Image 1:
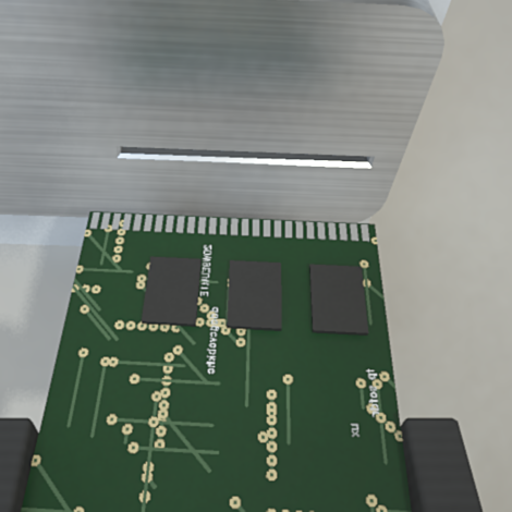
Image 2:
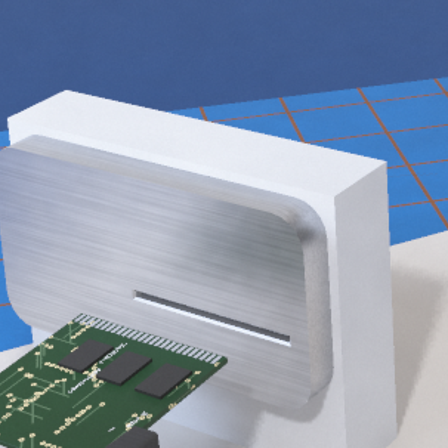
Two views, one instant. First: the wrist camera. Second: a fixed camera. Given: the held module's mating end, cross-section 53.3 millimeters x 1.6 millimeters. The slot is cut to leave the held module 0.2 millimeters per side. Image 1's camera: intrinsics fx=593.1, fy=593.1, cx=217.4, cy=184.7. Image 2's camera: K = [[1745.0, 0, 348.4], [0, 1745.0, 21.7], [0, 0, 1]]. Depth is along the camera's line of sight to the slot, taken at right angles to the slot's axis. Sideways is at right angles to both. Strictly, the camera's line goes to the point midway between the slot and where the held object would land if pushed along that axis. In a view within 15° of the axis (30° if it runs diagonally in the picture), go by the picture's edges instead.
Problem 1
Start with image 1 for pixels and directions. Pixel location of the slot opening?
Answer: x=245, y=157

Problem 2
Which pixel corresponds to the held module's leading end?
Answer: x=231, y=219

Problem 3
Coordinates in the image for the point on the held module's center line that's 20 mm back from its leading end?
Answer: x=226, y=317

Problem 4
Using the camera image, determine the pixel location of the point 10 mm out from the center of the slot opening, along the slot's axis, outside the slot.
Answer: x=247, y=191

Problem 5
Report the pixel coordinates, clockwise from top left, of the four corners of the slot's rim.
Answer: x=121, y=148, x=369, y=158, x=367, y=165, x=121, y=155

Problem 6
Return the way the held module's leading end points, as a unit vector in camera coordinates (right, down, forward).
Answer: [0.06, -0.79, 0.61]

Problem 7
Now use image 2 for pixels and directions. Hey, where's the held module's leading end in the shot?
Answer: x=152, y=336

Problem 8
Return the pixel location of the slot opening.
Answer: x=208, y=317

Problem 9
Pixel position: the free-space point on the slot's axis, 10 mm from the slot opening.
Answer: x=186, y=332

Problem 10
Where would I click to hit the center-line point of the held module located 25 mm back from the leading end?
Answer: x=88, y=386

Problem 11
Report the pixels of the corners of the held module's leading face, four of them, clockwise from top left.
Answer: x=83, y=313, x=225, y=356, x=226, y=361, x=84, y=318

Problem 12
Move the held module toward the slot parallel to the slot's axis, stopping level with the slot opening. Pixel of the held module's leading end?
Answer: x=197, y=305

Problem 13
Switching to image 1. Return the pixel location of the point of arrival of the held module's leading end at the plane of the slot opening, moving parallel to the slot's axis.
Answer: x=229, y=147

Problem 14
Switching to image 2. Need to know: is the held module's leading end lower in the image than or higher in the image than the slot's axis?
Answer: higher

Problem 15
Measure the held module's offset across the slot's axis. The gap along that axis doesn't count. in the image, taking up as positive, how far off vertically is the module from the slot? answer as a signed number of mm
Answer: +4.3 mm

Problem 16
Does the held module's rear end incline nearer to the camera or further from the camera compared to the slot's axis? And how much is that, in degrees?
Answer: 6° further

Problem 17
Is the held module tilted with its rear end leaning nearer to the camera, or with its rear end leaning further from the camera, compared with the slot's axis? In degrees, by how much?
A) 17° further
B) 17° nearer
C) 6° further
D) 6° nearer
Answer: C

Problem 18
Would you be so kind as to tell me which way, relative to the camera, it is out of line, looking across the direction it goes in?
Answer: Away from the camera

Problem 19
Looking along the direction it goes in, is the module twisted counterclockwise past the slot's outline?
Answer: Yes.

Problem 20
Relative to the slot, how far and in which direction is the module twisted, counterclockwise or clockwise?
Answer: It's twisted 3° counterclockwise.

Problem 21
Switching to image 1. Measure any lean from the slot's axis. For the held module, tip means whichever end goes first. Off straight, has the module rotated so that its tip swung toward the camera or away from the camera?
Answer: Toward the camera
